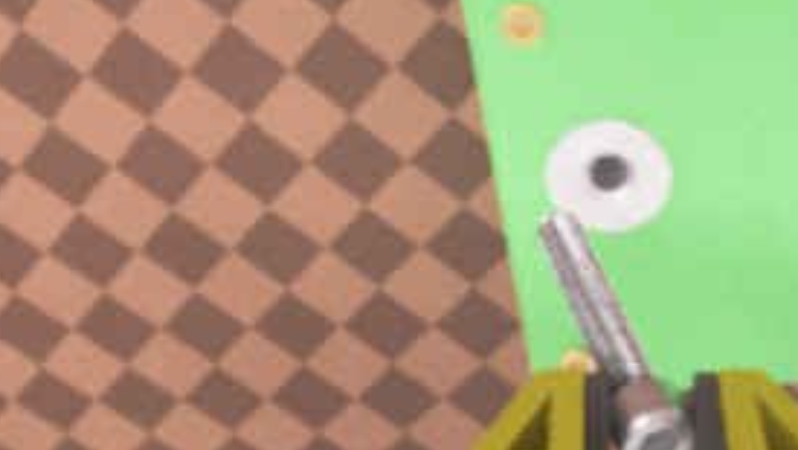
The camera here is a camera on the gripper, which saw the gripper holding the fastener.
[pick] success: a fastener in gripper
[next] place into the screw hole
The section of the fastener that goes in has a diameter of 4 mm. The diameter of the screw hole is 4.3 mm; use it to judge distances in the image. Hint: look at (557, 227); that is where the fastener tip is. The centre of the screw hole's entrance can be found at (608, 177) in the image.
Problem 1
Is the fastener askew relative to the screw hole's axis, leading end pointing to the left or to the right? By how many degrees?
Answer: 20 degrees left
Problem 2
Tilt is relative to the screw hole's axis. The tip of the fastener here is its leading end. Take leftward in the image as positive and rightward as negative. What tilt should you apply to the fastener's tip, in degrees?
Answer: -20°
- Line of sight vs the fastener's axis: 38 degrees
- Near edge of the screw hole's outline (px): (610, 159)
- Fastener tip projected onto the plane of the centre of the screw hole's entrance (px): (570, 137)
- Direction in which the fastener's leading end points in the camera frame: [-0.28, -0.61, 0.74]
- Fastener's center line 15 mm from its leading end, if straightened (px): (543, 327)
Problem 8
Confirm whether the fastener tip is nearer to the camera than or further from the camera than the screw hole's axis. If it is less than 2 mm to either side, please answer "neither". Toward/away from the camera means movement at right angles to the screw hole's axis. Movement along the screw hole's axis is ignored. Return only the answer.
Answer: Nearer
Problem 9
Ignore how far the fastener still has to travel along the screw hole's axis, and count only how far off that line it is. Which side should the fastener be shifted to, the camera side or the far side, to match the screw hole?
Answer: The far side, 4 mm.
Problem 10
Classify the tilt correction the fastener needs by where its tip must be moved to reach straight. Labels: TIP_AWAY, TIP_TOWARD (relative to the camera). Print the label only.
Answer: TIP_AWAY
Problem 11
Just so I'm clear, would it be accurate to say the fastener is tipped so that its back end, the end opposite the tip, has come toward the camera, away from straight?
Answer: No
